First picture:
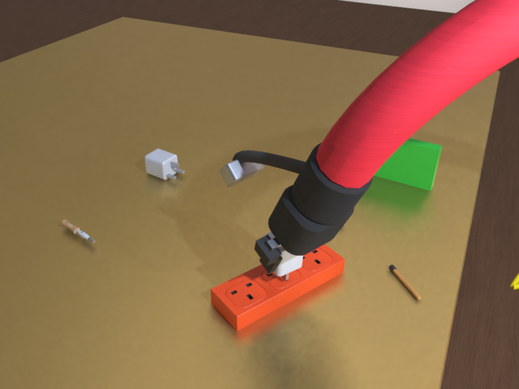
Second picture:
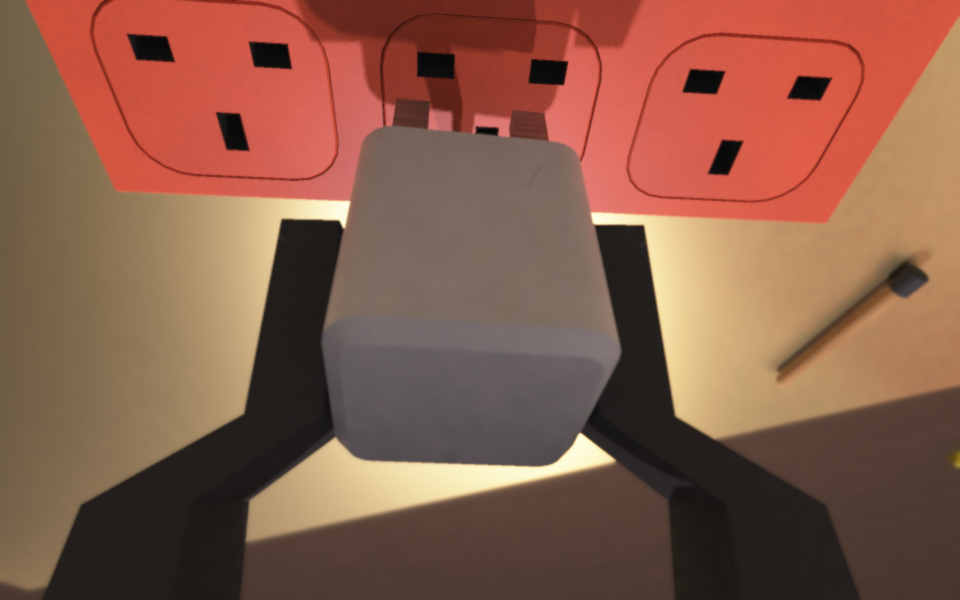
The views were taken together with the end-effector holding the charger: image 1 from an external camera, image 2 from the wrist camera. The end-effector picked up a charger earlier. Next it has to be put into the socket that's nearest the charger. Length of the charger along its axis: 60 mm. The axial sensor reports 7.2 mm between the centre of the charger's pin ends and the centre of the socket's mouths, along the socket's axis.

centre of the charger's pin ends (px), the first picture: (281, 274)
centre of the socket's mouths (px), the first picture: (281, 275)
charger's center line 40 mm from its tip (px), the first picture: (283, 249)
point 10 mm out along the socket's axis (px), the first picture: (281, 268)
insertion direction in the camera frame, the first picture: [-0.01, 0.84, 0.55]
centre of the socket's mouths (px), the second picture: (488, 113)
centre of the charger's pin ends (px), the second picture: (465, 154)
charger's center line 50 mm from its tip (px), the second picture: (464, 354)
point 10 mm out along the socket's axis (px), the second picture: (489, 139)
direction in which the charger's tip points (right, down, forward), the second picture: [-0.02, -0.76, 0.65]
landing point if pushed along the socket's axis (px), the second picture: (465, 136)
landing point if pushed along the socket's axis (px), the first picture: (281, 279)

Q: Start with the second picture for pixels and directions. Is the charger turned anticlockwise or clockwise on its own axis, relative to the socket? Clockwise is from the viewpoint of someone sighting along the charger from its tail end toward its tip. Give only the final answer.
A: clockwise

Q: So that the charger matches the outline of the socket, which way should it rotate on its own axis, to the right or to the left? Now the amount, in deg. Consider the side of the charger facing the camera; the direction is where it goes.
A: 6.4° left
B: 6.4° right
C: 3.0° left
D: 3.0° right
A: C

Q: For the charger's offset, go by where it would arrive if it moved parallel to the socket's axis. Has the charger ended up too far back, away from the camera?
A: Yes

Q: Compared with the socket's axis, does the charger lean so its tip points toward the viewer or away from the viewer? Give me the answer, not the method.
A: toward

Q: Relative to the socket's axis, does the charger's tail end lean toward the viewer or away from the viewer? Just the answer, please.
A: away

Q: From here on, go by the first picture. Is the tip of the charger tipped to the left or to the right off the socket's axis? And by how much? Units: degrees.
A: left, 1.8°

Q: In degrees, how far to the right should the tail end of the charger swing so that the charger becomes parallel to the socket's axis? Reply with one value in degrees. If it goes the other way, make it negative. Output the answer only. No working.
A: -1.8
